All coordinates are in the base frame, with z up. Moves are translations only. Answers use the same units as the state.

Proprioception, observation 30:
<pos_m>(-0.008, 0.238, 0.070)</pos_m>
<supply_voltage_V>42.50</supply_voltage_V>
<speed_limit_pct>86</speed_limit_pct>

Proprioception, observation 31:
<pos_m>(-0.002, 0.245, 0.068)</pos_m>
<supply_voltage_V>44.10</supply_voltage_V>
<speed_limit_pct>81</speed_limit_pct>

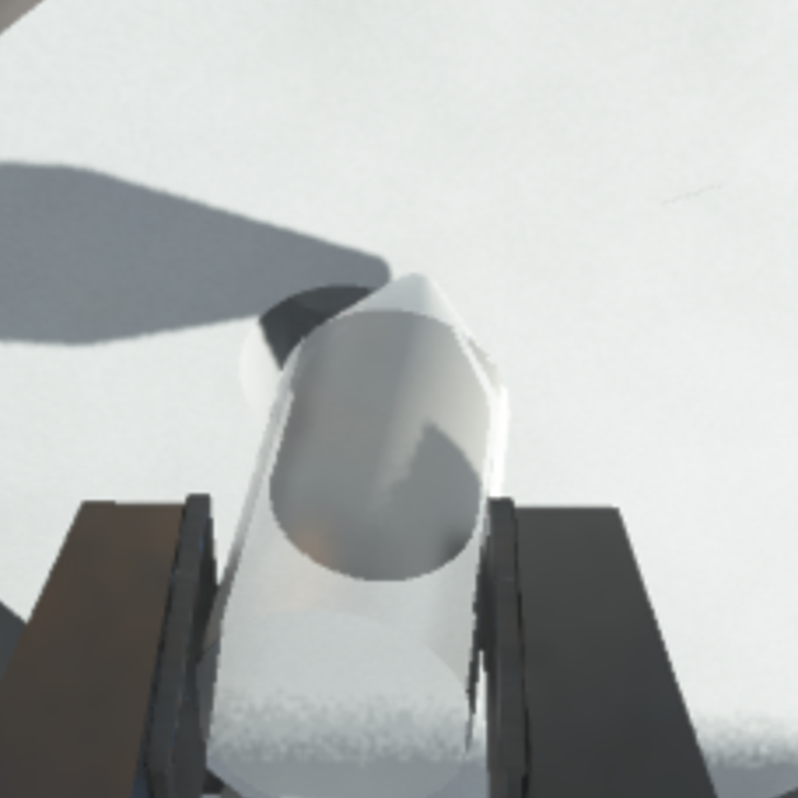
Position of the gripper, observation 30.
(-0.008, 0.238, 0.070)

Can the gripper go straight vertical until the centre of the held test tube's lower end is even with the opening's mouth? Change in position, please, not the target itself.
(0.000, 0.000, -0.003)

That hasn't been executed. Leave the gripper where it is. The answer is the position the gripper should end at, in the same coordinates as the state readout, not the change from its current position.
(-0.002, 0.245, 0.068)
